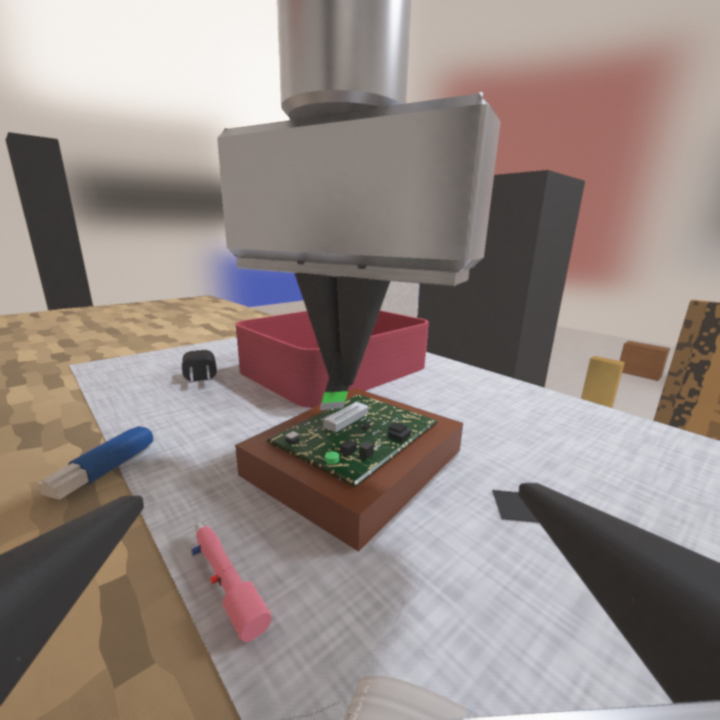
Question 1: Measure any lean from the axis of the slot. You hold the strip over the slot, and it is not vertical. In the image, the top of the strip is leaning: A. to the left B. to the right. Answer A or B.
B
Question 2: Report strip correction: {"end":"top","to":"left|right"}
{"end":"top","to":"left"}
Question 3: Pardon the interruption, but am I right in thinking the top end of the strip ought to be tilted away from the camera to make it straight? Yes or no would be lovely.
No
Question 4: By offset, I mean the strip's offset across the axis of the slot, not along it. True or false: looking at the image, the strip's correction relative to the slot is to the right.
True
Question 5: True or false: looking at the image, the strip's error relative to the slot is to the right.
False
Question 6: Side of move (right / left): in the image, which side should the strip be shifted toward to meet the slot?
Right
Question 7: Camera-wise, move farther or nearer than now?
Farther
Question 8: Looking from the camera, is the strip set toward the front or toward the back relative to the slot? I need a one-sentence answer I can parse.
It is set toward the front.
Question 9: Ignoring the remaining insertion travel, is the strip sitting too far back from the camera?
No.
